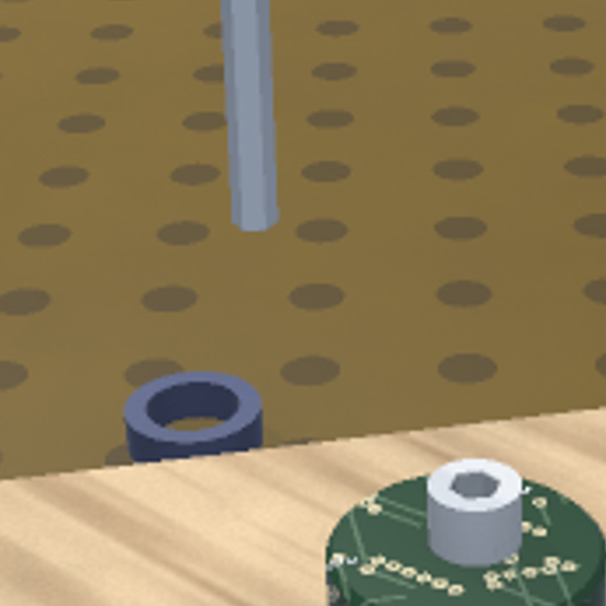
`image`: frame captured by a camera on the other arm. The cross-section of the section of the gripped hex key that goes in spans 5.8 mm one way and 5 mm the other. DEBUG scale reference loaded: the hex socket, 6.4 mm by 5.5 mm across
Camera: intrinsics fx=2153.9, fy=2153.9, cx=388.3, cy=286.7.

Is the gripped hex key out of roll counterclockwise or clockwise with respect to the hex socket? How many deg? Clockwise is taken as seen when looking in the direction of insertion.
Hard to tell from this view: probably between 17° clockwise and 14° counterclockwise. I'd look again from closer, or from another side.
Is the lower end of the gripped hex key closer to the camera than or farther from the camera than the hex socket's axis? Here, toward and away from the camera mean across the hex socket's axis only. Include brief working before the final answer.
Tip at [255, 224], hex socket at [474, 484]
Gap along the axis ≈ 24.1 mm
Pushed straight in, it lands at [265, 388]
Its miss has a component of 102.9 px farther from the camera
Scale that way ≈ 4.21 px/mm
Offset = 102.9 / 4.21 = 24.4 mm
=> farther
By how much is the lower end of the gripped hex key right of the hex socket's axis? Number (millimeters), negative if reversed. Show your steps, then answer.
Tip at [255, 224], hex socket at [474, 484]
Gap along the axis ≈ 24.1 mm
Pushed straight in, it lands at [265, 388]
Its miss has a component of 206.1 px left
Scale that way ≈ 7.93 px/mm
Offset = 206.1 / 7.93 = 26.0 mm
=> -26.0
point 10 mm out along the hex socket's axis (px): [474, 414]
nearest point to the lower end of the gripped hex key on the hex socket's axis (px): [473, 309]
